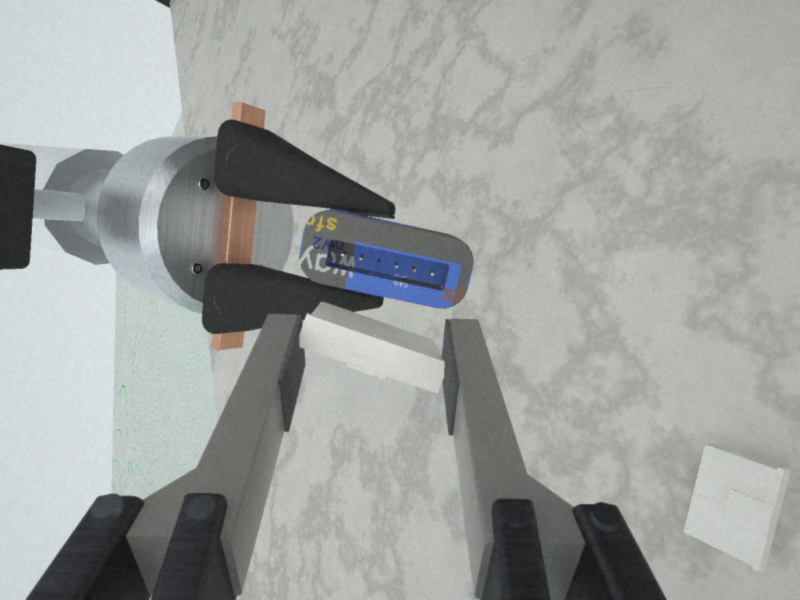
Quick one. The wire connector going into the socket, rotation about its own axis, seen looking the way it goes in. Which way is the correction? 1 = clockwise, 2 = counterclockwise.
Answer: 2

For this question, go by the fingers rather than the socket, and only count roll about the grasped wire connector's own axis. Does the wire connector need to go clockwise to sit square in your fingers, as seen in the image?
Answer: No

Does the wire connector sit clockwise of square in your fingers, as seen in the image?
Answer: Yes

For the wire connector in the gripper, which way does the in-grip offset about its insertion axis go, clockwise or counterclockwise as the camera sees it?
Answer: clockwise

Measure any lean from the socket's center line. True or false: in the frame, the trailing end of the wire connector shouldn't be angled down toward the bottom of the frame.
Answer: False

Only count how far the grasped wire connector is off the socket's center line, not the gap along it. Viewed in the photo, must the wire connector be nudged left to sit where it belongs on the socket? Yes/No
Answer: No

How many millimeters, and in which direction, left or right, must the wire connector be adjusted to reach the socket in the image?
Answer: 4 mm, right

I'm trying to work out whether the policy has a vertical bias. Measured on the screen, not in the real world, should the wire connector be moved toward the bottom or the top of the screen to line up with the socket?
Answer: Top

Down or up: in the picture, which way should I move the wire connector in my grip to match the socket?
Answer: up

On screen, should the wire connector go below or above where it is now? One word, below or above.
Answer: above
